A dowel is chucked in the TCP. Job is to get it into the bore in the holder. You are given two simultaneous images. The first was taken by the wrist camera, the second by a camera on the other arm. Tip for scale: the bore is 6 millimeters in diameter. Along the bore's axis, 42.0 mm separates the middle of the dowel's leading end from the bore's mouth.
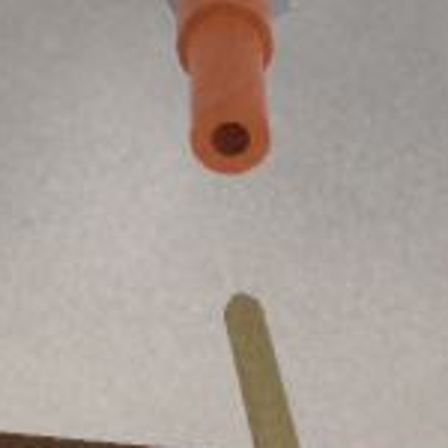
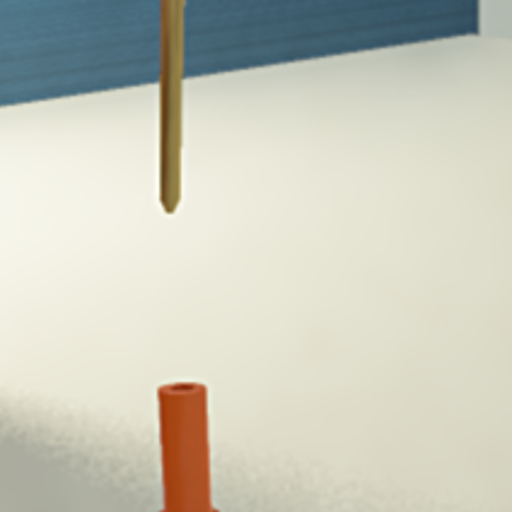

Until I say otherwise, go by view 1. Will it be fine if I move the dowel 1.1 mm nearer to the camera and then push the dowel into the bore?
No. Swing the dowel's back end 6° to the left, pivoting on its leading end. Then make that move, and slide it straight in.

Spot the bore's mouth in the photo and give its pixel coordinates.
(230,139)

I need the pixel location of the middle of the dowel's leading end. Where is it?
(240,299)

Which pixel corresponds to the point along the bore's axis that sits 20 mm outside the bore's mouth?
(234,206)

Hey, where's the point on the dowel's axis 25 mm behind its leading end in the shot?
(269,416)

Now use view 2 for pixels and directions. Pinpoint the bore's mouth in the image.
(182,388)

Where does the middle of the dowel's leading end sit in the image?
(169,212)

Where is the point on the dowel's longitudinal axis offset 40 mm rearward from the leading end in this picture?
(172,28)

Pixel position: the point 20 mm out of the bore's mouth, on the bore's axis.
(178,306)

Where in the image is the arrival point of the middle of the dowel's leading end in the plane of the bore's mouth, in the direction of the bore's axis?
(178,388)

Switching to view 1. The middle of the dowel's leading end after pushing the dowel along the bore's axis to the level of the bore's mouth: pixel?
(230,145)
